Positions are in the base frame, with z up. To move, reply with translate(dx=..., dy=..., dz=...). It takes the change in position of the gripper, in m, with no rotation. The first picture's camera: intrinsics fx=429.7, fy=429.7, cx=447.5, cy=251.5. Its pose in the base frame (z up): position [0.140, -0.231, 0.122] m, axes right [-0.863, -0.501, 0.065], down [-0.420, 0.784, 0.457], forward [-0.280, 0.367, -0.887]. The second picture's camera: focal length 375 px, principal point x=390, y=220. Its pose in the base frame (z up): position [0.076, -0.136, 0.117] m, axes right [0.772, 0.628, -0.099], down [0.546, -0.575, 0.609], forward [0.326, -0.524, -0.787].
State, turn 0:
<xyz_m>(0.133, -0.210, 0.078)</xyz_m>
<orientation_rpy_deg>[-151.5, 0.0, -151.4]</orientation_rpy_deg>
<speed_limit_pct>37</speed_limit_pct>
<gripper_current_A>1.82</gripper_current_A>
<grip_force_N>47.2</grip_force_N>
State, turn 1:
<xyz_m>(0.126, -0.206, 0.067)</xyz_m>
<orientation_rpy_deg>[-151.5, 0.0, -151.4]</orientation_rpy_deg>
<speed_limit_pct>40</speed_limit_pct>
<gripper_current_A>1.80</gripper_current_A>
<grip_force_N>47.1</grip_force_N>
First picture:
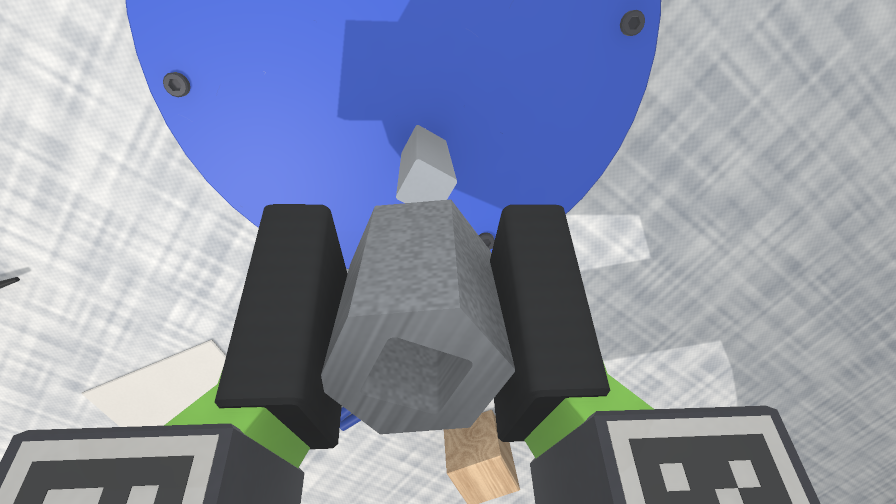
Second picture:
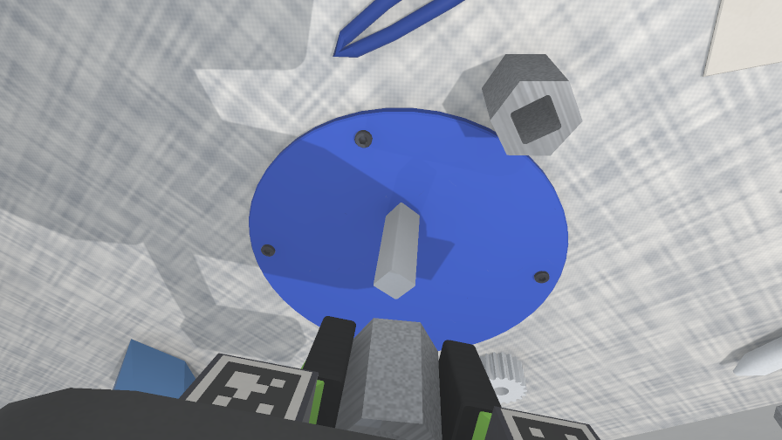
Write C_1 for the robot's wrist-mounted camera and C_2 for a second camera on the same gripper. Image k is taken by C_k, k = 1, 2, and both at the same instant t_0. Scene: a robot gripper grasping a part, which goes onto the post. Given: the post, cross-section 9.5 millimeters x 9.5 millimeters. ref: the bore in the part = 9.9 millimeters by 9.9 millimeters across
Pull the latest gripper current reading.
1.80 A

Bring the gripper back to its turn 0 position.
translate(dx=0.007, dy=-0.004, dz=0.011)

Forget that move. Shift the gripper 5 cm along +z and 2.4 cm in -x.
translate(dx=-0.024, dy=0.000, dz=0.050)
